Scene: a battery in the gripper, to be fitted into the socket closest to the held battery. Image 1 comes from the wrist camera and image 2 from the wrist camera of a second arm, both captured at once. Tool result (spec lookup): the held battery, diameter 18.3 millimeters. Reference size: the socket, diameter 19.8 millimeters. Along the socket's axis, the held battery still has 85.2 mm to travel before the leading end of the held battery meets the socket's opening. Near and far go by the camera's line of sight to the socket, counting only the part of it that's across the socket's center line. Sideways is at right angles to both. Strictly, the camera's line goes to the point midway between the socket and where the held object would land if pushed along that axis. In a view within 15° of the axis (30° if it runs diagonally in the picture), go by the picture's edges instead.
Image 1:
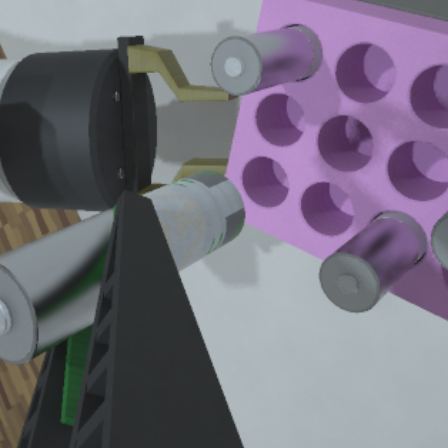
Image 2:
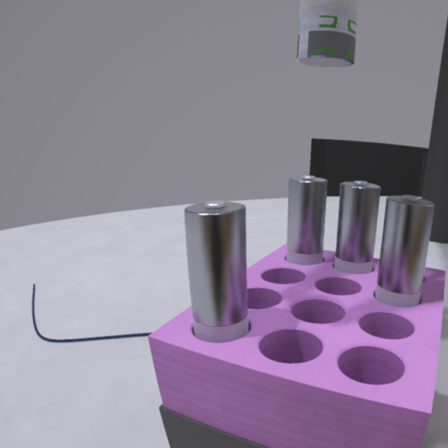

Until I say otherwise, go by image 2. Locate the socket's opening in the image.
[318, 309]
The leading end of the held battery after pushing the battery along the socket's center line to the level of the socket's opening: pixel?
[311, 305]
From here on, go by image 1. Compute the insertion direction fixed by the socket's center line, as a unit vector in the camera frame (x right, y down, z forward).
[0.64, -0.19, 0.74]
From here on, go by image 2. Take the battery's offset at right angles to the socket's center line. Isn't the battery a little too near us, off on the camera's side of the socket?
No
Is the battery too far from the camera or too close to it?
Too far from the camera, by 3 mm.
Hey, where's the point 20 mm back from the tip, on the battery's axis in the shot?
[329, 6]
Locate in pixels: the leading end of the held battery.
[325, 62]
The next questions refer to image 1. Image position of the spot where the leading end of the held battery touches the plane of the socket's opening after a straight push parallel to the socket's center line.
[351, 136]
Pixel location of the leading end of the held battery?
[213, 206]
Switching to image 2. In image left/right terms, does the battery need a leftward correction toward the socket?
No
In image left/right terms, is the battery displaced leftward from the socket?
Yes
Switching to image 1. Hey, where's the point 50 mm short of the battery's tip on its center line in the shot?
[64, 281]
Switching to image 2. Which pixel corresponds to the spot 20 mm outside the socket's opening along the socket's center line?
[321, 257]
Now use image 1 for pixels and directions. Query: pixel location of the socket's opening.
[344, 144]
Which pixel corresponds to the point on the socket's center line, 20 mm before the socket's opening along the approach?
[318, 157]
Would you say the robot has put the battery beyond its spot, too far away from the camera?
No
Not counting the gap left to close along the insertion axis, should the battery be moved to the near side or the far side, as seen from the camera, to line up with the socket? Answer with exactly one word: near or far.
far
